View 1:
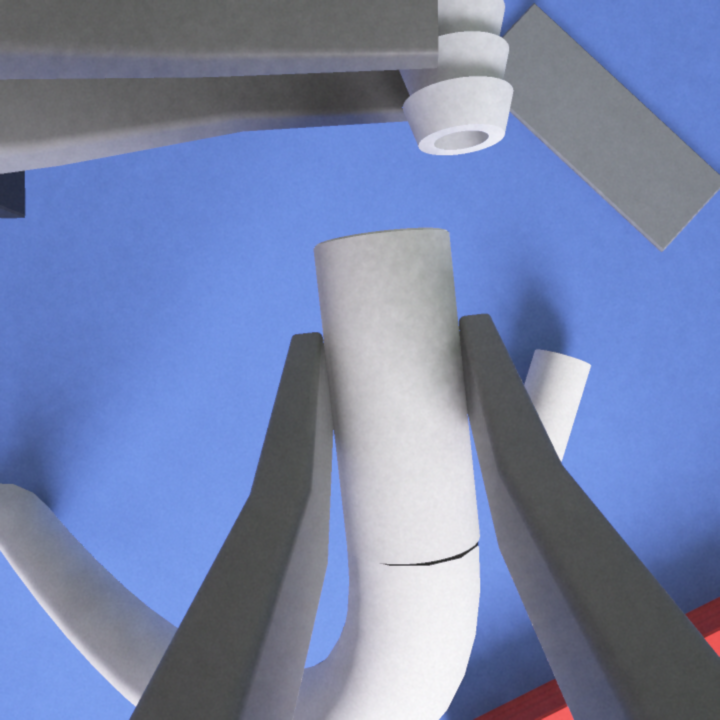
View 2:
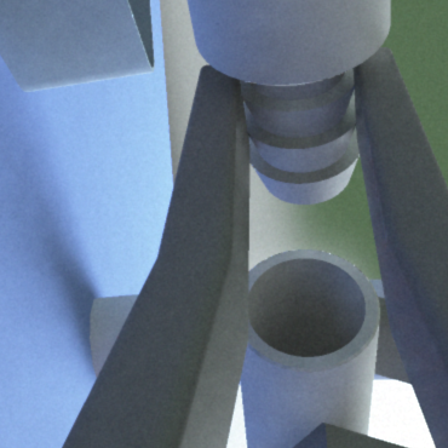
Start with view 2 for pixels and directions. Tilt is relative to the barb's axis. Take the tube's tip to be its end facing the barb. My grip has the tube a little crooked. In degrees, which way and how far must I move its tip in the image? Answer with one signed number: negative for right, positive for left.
4°

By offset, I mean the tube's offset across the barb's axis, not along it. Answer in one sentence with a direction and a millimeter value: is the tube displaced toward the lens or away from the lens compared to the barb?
It is displaced 11 mm toward the lens.

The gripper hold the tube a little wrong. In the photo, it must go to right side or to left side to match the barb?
Right side
